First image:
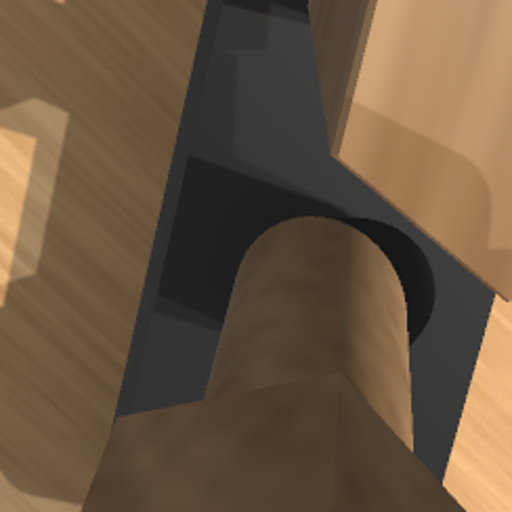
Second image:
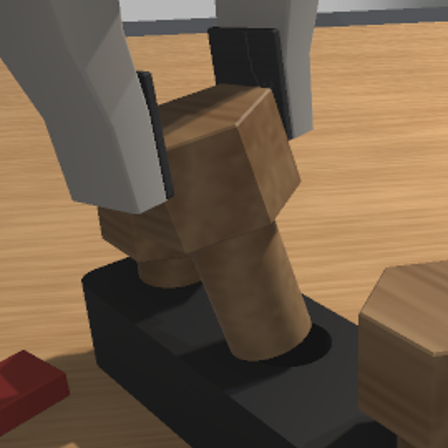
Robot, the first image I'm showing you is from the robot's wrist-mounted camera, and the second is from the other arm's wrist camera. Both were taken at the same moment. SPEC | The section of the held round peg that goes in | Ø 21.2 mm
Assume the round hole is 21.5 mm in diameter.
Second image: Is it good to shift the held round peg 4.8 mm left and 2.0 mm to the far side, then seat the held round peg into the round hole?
No. That move goes the wrong way. Swing the held round peg's rear end 14.8° right, pivoting on its tip. Move the held round peg 4.8 mm right and 2.0 mm to the far side. Then guide it straight in.
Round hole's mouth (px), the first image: (351, 293)
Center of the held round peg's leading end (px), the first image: (318, 307)
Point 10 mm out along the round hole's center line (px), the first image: (363, 369)
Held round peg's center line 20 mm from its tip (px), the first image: (304, 446)
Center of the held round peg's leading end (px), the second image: (270, 334)
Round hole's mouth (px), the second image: (289, 342)
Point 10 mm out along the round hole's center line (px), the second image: (288, 309)
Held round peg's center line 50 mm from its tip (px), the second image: (200, 153)
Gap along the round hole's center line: 4.2 mm
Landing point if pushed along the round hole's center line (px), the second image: (271, 348)
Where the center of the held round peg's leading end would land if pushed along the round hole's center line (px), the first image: (315, 277)
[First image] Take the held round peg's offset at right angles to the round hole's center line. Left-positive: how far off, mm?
4.3 mm
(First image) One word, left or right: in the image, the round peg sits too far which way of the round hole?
left
